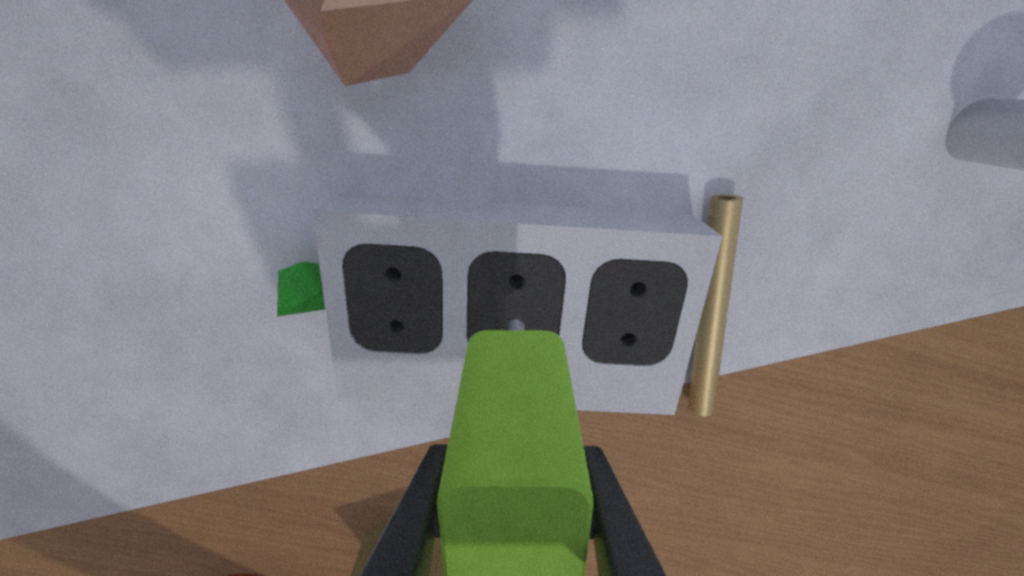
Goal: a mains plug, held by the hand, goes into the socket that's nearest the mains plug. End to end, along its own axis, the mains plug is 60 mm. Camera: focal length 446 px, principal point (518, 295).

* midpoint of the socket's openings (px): (514, 308)
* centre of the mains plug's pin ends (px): (515, 355)
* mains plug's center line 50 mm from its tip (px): (514, 511)
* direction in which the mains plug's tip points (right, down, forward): [0.00, -0.42, 0.91]
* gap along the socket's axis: 26.5 mm
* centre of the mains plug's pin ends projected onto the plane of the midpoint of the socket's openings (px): (516, 312)

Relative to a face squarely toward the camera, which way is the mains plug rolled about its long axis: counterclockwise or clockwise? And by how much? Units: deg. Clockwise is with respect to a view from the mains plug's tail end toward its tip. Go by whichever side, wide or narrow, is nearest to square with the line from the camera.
clockwise, 0.2°

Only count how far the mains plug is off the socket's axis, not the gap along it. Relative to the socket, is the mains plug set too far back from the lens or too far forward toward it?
Too far back from the lens, 1.2 mm.

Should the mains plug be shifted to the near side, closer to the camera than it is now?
Yes

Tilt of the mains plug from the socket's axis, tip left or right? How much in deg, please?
0.0°

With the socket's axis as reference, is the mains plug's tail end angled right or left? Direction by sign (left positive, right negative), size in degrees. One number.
0.0

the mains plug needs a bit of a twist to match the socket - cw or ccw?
cw

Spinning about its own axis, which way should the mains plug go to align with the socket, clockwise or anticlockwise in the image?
It should go clockwise.
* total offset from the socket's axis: 1.3 mm
